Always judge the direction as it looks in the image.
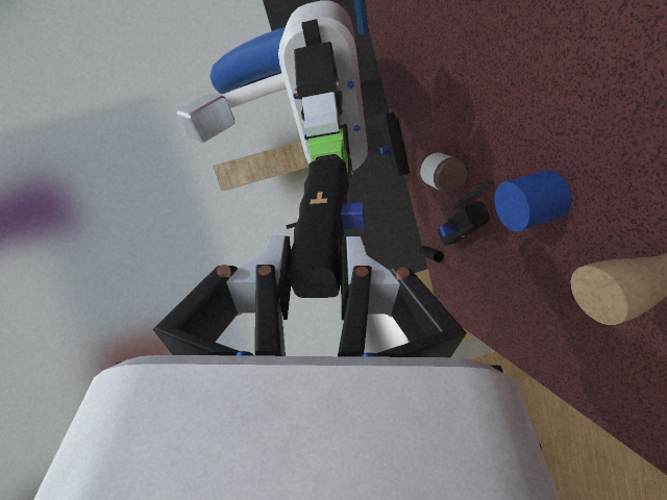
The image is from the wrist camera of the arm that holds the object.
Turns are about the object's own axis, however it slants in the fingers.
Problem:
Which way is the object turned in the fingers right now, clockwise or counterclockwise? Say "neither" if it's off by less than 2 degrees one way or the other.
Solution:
counterclockwise
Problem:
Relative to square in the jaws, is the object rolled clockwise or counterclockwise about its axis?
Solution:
counterclockwise
